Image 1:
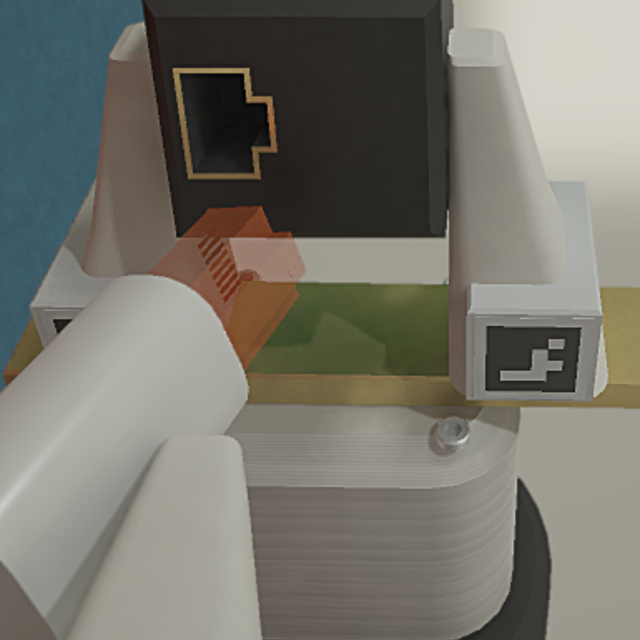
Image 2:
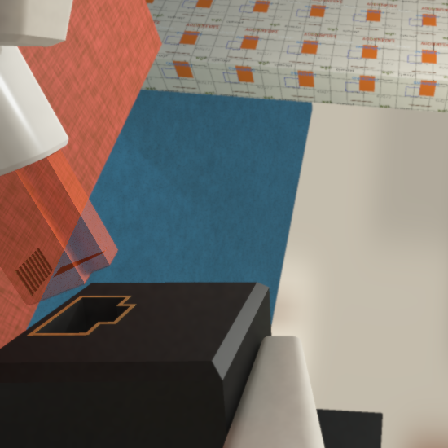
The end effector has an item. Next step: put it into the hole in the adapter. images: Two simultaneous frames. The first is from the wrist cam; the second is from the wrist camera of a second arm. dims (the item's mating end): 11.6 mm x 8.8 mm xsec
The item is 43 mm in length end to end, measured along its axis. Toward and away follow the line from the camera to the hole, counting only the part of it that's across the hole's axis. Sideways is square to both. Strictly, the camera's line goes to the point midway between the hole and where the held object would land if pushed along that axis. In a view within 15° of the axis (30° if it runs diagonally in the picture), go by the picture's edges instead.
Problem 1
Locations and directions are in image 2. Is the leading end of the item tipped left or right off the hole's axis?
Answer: right
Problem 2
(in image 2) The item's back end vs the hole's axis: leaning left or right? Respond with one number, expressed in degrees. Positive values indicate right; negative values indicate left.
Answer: -19.4
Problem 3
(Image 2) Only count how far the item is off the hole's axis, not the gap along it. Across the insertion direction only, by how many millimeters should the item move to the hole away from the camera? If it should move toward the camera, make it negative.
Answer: +12 mm
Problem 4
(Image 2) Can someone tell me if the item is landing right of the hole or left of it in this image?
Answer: It's landing left of it.
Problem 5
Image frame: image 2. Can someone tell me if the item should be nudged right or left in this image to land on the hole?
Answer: It should be nudged right.
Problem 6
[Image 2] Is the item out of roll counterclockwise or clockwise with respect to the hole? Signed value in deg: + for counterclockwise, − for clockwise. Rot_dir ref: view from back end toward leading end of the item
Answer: 14.0
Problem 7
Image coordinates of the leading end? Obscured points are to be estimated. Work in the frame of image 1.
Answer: [256, 251]
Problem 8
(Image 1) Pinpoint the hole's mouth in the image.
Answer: [217, 124]
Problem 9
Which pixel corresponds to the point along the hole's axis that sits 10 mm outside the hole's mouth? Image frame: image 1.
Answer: [194, 161]
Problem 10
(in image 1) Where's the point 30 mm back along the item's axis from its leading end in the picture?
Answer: [81, 460]
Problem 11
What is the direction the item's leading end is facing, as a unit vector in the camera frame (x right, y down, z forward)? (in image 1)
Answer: [0.31, -0.54, 0.79]
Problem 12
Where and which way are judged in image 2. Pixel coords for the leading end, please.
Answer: [71, 275]
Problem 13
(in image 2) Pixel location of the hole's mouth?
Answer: [83, 314]
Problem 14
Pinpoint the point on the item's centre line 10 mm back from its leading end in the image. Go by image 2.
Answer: [28, 206]
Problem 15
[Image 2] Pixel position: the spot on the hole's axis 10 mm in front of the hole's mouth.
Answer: [74, 251]
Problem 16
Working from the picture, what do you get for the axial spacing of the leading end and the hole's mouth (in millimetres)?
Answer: 10 mm
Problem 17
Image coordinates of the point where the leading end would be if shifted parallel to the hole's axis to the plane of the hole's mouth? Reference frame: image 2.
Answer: [82, 348]
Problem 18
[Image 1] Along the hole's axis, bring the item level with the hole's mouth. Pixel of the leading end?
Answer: [274, 207]
